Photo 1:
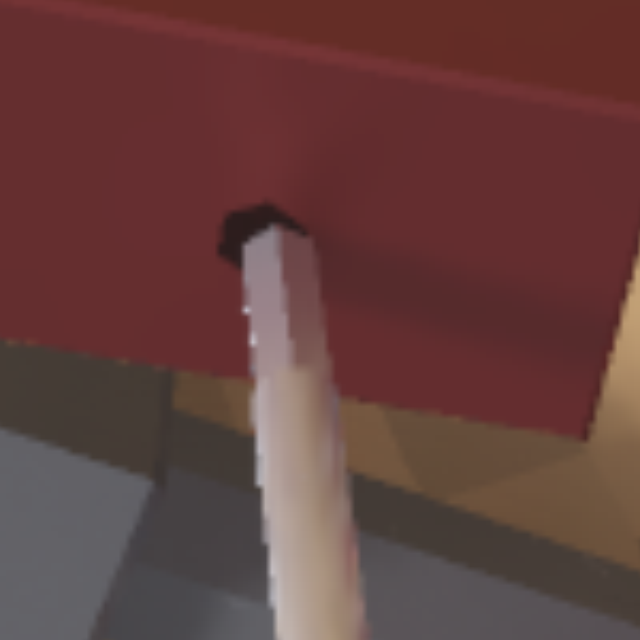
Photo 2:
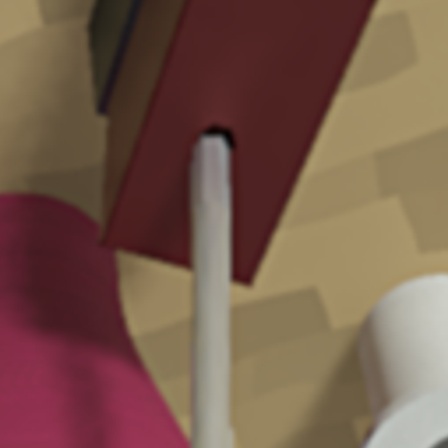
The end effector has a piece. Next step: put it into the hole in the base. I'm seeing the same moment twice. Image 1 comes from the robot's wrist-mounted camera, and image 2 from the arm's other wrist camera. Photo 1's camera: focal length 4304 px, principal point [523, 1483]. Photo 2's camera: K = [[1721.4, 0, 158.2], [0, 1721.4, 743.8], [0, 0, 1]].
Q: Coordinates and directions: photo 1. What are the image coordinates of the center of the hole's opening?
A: [261, 241]
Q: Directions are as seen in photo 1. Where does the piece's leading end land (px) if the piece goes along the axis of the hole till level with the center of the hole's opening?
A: [278, 252]
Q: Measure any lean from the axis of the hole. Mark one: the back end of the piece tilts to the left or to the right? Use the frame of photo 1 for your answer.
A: right
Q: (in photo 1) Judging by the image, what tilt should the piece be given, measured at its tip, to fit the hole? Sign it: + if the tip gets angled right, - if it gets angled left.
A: 6°
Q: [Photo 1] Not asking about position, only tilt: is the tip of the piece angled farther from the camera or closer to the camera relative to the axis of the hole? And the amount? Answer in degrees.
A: farther, 1°
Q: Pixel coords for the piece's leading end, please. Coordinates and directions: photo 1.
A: [278, 257]
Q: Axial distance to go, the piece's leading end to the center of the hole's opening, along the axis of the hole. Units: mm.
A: 0 mm
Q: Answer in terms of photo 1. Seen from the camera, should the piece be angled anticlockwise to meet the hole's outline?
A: No
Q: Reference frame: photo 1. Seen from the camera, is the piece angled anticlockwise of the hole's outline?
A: Yes
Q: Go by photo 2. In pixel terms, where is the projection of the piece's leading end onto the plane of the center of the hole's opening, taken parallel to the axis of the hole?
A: [210, 146]
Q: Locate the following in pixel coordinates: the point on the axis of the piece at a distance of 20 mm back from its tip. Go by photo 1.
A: [313, 557]
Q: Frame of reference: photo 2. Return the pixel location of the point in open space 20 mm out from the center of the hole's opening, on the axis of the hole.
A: [218, 260]
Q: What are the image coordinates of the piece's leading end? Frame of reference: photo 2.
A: [210, 148]
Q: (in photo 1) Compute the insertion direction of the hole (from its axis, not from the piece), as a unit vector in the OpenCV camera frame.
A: [0.01, -0.79, 0.62]
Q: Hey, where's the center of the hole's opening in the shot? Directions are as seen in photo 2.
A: [217, 141]
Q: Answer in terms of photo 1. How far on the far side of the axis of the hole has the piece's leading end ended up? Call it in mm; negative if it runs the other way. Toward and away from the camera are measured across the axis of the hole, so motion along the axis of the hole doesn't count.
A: 0
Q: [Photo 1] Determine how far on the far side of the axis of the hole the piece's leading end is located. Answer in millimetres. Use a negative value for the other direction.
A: 0
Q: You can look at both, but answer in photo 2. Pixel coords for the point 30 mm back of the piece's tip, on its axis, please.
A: [210, 364]
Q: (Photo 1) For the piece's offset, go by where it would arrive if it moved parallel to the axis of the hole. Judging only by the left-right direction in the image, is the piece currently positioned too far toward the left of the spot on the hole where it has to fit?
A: No
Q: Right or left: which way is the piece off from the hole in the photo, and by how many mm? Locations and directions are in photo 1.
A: Right, 1 mm
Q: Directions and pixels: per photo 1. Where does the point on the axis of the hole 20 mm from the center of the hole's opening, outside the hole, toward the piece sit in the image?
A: [238, 547]
